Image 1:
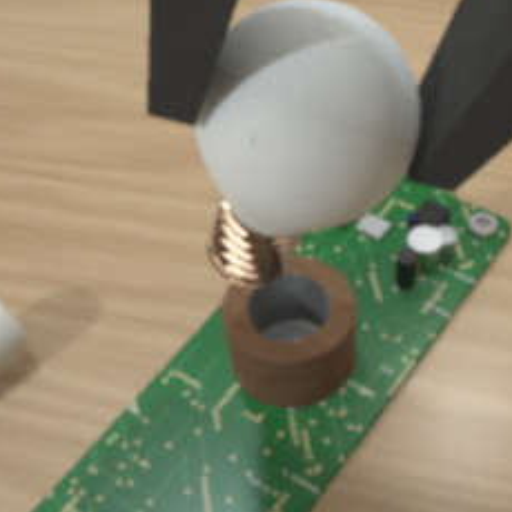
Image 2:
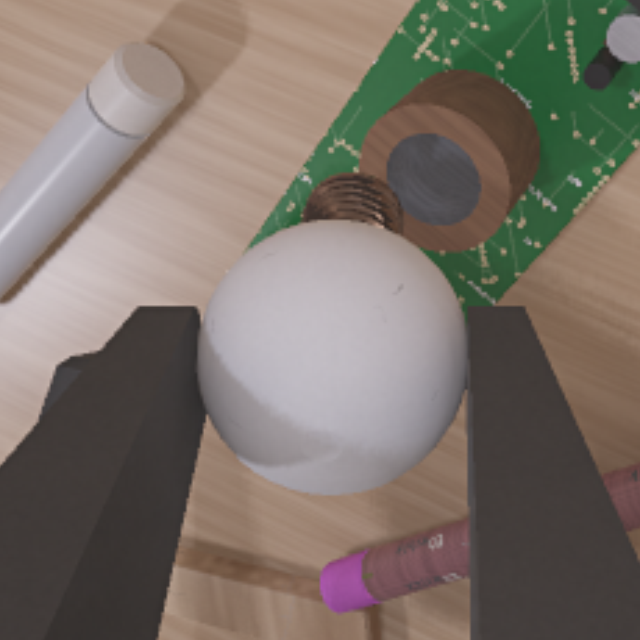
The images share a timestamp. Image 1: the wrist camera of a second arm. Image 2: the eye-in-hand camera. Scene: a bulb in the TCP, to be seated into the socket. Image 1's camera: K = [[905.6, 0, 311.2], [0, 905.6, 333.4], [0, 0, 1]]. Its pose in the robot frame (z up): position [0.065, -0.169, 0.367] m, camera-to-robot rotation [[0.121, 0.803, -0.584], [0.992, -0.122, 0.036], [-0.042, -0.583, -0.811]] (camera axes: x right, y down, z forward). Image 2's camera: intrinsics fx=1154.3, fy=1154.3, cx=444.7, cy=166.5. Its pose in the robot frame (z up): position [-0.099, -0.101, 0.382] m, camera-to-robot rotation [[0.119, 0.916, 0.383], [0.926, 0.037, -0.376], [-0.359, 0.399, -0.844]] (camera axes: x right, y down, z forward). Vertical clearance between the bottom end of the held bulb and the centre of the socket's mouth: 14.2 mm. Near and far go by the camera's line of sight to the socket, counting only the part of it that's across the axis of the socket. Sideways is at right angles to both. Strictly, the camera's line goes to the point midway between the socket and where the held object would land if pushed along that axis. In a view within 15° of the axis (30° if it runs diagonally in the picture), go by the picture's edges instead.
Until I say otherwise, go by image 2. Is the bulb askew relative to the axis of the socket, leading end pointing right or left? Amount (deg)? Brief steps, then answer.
Leading end at [354, 213]
30 mm back along its center line: [335, 344]
If it were straight, that would be at [244, 325]
The difference has a component of 79.6 px right
At about 8.65 px/mm, that's 79.6 / 8.65 = 9.2 mm
Its rear end leans asin(9.2 / 30) = 18° that way, so its leading end points left
Final answer: 18° left
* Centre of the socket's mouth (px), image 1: [288, 306]
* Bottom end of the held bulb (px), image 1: [246, 254]
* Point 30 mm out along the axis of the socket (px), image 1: [275, 185]
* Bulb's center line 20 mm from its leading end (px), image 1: [281, 174]
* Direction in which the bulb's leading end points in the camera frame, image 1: [-0.32, 0.52, 0.80]
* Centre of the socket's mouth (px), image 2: [432, 180]
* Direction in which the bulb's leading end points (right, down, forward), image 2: [0.00, -0.47, 0.88]
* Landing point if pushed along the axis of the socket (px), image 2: [394, 172]
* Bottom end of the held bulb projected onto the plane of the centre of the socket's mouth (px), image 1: [254, 306]
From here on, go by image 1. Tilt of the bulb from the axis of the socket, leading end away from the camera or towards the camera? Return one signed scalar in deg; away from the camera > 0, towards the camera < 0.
6
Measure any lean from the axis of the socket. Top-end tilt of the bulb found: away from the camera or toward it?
The top end is tilted 6° toward the camera.
